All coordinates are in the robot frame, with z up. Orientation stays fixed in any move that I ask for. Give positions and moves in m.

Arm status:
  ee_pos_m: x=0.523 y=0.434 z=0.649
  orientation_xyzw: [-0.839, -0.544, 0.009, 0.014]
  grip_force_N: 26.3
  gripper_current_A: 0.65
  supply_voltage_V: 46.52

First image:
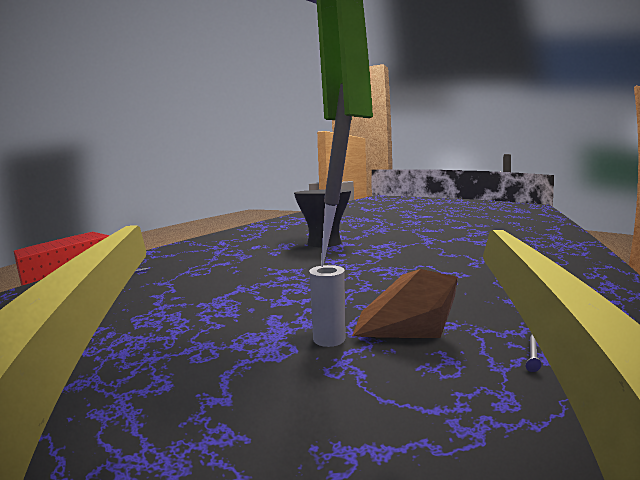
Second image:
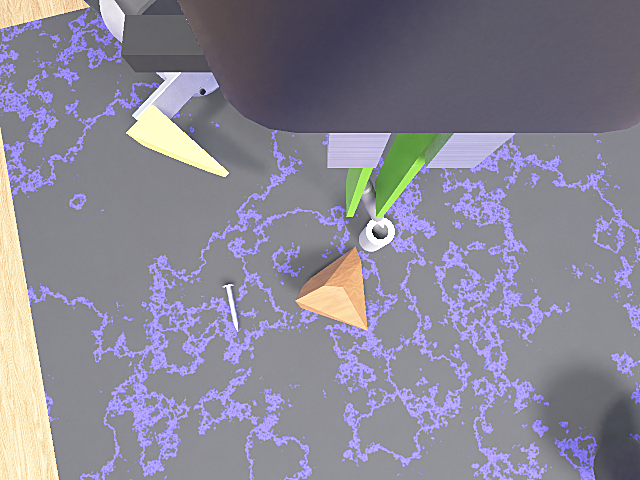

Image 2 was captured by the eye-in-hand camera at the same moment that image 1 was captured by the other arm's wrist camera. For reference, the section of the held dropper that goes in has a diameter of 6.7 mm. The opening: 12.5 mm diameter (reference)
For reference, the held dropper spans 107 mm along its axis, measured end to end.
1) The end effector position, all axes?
x=0.523 y=0.434 z=0.649

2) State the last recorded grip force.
26.3 N

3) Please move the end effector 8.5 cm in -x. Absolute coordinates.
x=0.438 y=0.434 z=0.649
